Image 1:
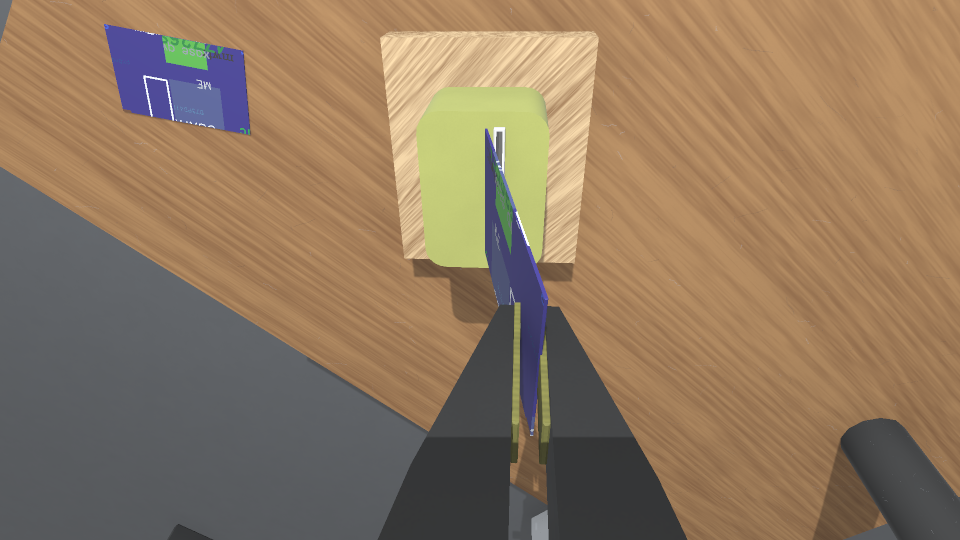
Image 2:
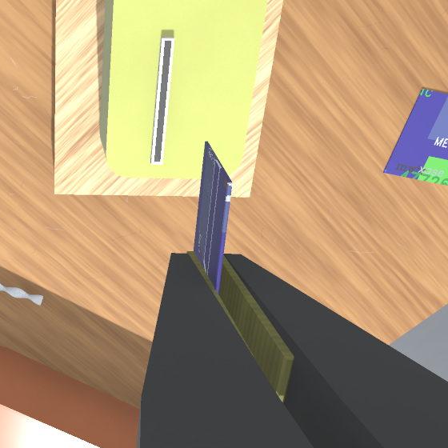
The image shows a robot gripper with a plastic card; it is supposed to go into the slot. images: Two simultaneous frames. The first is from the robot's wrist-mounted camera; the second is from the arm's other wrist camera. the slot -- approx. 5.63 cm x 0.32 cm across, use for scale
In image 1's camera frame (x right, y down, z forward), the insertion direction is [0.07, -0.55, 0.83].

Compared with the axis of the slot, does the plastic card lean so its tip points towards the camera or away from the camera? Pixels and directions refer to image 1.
towards
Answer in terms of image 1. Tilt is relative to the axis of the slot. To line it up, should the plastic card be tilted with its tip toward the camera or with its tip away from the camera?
Tilt it 6.0° with its tip away from the camera.
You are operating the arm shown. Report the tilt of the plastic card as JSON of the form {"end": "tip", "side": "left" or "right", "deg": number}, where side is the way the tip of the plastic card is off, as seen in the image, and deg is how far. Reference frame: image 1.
{"end": "tip", "side": "left", "deg": 13.0}
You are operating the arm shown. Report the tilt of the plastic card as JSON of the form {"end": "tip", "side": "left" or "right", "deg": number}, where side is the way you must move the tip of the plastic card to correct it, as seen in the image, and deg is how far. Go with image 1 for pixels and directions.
{"end": "tip", "side": "right", "deg": 13.0}
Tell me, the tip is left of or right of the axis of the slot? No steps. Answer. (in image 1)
left
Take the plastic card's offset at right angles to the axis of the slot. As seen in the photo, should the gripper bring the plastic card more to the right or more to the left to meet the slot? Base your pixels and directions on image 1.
It should bring it more to the right.
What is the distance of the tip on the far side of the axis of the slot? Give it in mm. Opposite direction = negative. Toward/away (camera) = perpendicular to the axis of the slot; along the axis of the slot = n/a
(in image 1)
-27.5
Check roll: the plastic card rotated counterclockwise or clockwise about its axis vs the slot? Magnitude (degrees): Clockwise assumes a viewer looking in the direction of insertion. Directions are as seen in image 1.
0.0°
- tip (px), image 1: (485, 195)
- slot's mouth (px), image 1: (498, 183)
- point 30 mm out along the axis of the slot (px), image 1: (496, 208)
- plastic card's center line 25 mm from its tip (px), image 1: (497, 234)
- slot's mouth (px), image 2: (162, 104)
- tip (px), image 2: (198, 217)
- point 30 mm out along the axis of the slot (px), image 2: (175, 115)
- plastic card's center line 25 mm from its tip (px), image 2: (201, 235)
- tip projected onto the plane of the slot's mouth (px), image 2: (161, 161)
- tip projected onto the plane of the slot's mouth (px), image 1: (495, 131)
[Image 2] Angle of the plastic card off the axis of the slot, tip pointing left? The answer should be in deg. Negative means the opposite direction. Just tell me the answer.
-12.2
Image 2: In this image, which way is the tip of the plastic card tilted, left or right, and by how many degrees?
Right, 12.2 degrees
